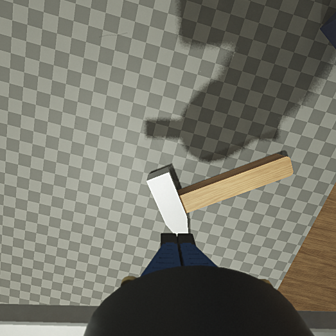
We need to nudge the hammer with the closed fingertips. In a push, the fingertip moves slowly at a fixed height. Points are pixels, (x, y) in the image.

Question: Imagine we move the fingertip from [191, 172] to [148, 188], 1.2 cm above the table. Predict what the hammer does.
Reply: It slides, and turns counterclockwise by about 40° (seen from above).

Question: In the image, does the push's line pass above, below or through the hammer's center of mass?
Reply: Above it

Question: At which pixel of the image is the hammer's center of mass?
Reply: [175, 202]

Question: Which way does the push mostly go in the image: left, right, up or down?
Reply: left
